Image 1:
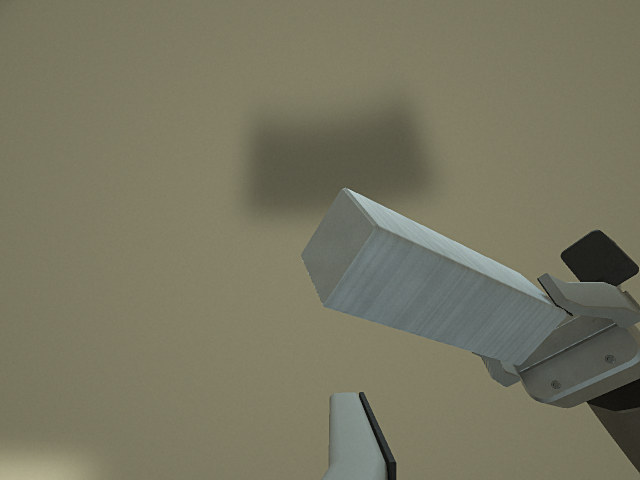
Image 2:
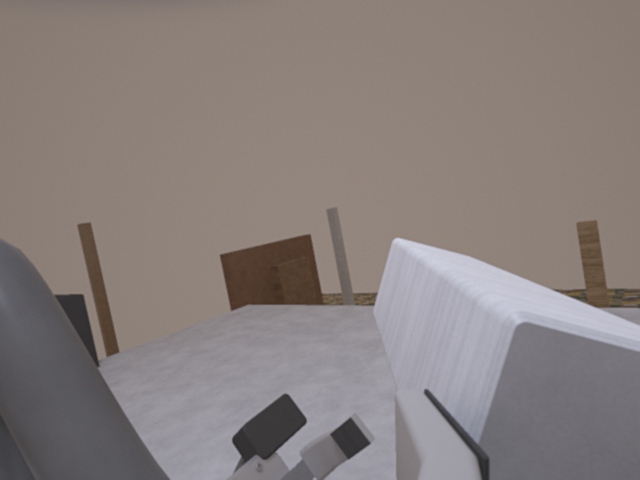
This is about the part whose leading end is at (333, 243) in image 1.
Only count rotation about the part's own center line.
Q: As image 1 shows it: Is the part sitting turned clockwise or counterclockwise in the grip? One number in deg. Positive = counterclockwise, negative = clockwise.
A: 15
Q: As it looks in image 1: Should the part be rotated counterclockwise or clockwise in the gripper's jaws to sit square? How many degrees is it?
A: 15° clockwise
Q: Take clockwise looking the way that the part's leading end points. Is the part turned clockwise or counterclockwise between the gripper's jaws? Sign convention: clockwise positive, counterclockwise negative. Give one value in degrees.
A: 15
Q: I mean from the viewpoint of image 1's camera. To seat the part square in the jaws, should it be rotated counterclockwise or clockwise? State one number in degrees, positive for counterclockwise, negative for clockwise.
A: -15
